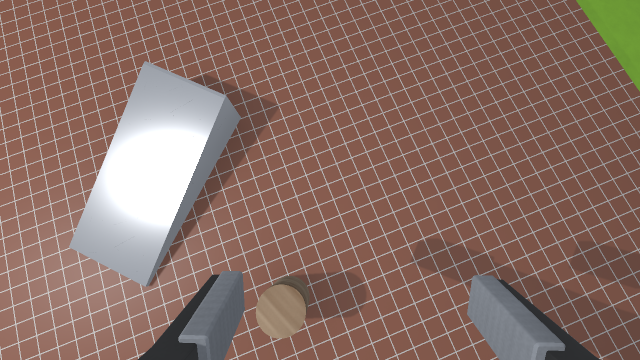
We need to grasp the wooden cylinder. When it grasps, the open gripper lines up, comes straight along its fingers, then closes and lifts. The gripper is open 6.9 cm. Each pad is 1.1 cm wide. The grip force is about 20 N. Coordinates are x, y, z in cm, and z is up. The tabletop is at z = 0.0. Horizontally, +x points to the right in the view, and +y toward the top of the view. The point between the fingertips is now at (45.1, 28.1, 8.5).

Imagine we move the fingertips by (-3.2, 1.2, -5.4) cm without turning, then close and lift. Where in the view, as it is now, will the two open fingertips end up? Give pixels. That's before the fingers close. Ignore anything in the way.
(212, 246) and (348, 248)

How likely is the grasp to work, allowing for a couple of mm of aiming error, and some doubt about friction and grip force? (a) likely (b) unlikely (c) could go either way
b
